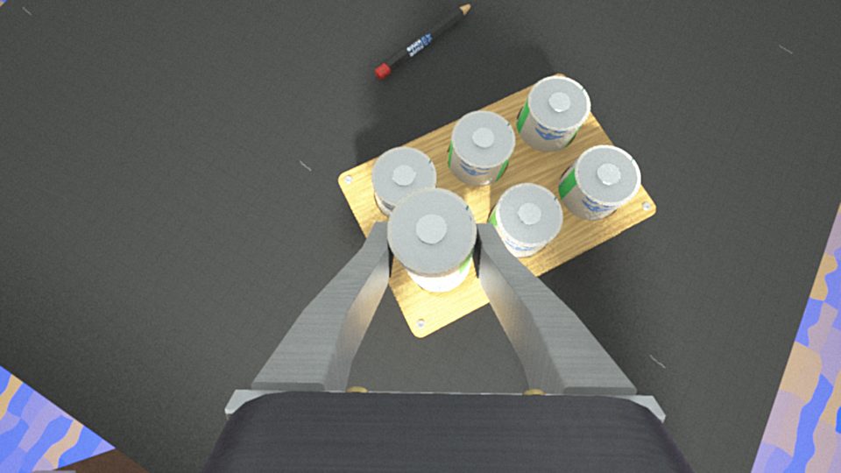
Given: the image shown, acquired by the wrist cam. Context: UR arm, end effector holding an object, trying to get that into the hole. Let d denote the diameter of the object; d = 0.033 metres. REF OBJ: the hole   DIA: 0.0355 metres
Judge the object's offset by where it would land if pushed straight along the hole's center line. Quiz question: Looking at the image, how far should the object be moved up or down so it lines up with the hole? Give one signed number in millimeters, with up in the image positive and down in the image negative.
-1.2 mm
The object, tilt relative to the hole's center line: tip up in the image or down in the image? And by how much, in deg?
1 degree up
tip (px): [438, 259]
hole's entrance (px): [444, 264]
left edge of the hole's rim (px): [410, 264]
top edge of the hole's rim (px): [443, 232]
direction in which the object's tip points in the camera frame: [0.08, 0.23, 0.97]
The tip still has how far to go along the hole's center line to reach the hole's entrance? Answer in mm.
Hard to tell from nearly end-on: probably 0 to 19 mm. A side view would help.
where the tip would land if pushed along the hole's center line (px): [437, 262]
